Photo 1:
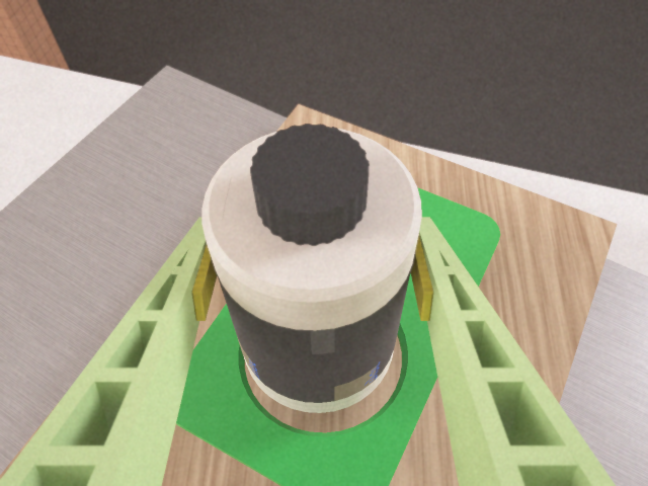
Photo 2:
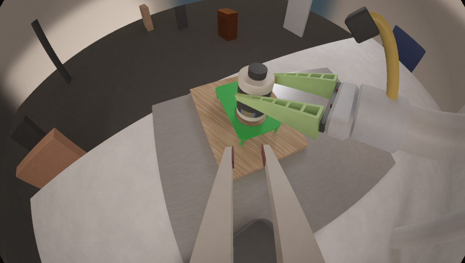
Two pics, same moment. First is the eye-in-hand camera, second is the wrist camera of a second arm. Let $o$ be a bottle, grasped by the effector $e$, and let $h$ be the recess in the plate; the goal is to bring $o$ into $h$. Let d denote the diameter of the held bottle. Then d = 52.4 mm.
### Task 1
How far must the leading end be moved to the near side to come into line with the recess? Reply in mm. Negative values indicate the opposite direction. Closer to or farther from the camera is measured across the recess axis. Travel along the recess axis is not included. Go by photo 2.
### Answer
-1.2
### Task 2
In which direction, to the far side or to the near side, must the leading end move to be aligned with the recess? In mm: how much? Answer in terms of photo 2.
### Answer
Far side, 1.2 mm
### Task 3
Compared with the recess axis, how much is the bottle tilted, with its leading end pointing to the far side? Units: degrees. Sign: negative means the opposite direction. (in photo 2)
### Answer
0
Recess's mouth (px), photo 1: (323, 350)
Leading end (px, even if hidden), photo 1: (318, 340)
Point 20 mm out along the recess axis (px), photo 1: (322, 326)
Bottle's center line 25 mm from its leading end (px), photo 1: (316, 307)
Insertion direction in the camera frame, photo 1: [0.01, 0.56, 0.83]
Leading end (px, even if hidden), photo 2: (251, 109)
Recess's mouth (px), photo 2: (251, 112)
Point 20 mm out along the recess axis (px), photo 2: (252, 105)
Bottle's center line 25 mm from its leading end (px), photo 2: (252, 100)
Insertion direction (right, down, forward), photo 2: [-0.02, 0.51, 0.86]
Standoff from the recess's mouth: 8.7 mm
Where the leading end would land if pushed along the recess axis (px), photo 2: (250, 112)
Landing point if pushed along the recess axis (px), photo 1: (319, 350)
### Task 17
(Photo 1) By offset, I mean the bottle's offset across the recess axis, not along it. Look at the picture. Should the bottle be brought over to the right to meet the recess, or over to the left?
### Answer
right
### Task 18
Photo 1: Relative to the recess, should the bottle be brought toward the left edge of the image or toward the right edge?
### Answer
It should be brought toward the right edge.
